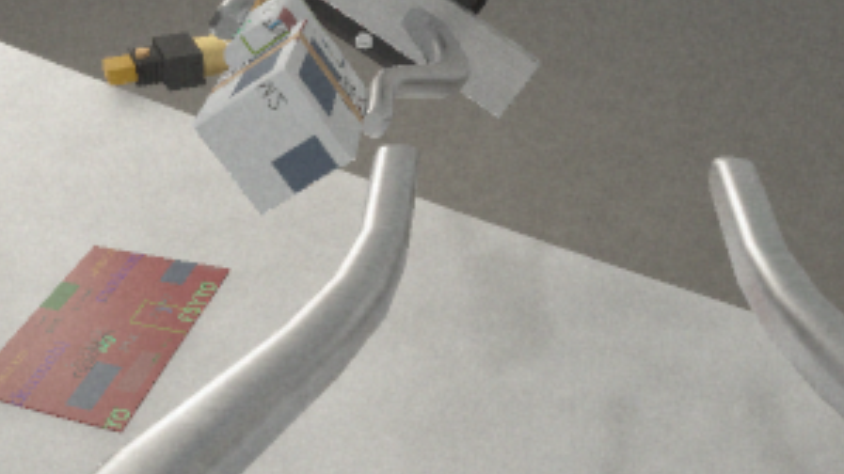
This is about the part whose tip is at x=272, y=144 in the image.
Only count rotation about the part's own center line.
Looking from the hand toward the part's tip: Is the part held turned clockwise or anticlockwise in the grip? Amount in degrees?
anticlockwise, 21.4°
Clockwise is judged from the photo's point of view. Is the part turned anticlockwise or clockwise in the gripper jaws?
clockwise
